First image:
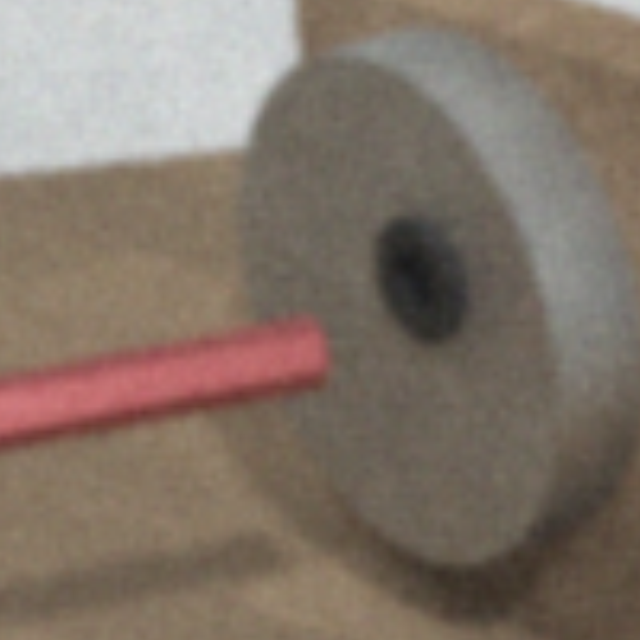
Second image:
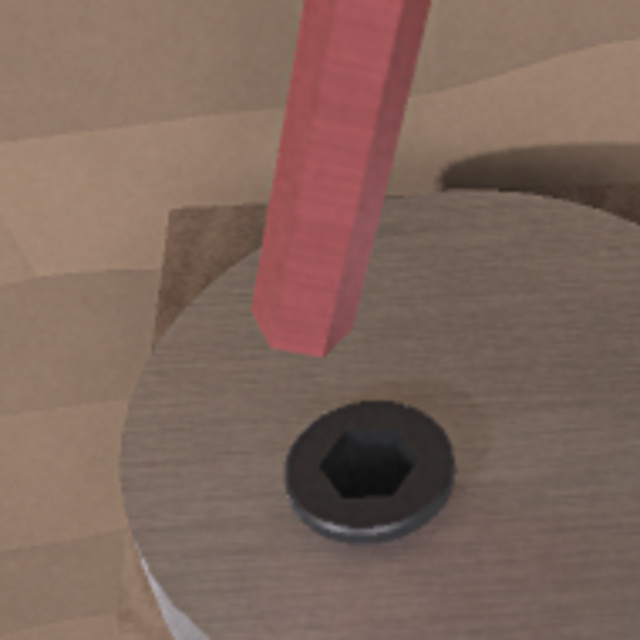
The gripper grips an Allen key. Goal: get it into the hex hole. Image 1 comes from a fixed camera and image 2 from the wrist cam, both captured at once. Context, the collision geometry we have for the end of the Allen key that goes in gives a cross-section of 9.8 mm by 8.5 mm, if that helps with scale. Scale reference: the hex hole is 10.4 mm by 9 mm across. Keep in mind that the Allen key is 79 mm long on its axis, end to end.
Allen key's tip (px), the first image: [320, 351]
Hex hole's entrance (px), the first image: [412, 282]
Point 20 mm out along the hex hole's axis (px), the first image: [287, 323]
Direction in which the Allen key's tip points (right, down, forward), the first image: [0.97, -0.18, 0.15]
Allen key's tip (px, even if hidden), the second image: [301, 324]
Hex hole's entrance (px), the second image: [368, 462]
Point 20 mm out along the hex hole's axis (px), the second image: [344, 333]
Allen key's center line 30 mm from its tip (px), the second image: [350, 84]
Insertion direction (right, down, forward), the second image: [0.01, 0.63, 0.78]
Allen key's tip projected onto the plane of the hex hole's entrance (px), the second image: [327, 442]
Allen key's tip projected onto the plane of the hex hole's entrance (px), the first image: [434, 313]

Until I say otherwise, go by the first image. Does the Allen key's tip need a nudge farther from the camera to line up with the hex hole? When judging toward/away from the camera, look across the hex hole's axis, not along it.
Yes

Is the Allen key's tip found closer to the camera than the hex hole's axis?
Yes

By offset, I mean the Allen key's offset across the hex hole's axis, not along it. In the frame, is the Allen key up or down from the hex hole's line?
It's down from the line in the frame.

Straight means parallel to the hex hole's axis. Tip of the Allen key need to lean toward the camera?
No

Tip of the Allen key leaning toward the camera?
Yes
